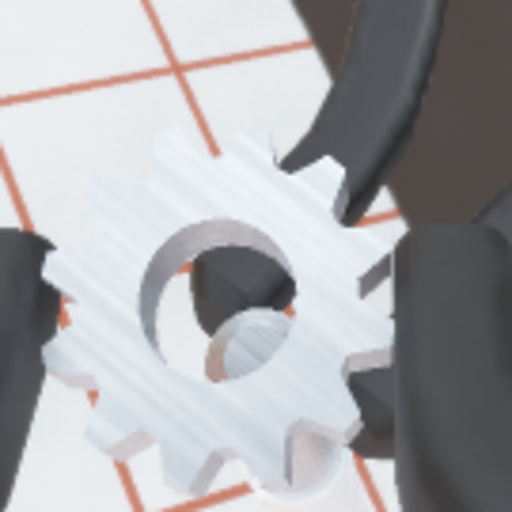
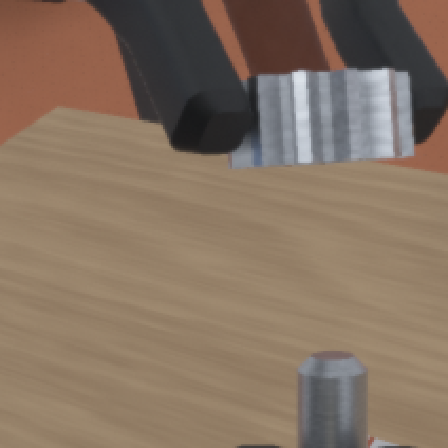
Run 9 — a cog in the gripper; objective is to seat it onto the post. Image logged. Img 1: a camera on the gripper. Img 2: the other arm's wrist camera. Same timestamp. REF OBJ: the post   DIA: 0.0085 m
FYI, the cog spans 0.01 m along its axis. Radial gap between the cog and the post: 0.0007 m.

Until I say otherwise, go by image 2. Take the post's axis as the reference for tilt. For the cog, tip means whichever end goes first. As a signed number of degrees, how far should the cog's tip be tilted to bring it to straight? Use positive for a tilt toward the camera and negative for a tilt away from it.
-3°
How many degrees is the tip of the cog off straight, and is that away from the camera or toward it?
3°, toward the camera
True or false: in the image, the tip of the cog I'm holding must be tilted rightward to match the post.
False
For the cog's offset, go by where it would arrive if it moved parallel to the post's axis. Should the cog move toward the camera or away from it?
toward
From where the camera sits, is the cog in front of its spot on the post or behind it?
behind
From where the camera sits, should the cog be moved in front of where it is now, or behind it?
in front
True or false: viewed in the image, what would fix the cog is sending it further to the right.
True
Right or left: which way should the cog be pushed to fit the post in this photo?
It should be pushed to the right.
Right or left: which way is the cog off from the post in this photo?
It's off to the left.
